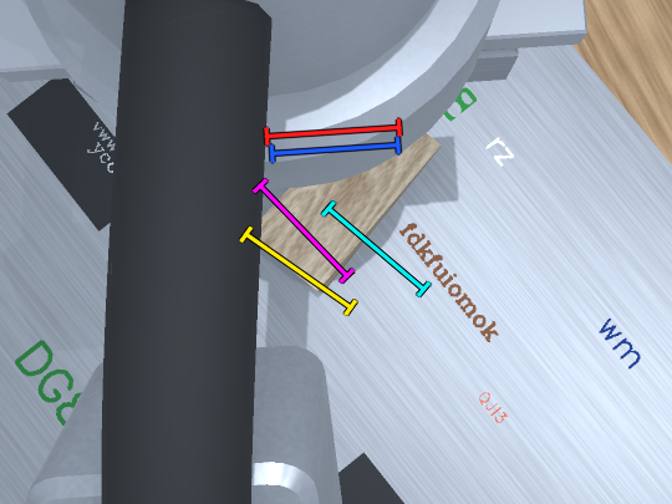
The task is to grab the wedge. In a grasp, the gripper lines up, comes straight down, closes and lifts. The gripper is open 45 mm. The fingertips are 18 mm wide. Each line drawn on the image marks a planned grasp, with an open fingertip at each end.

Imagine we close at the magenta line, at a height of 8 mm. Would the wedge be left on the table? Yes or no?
No
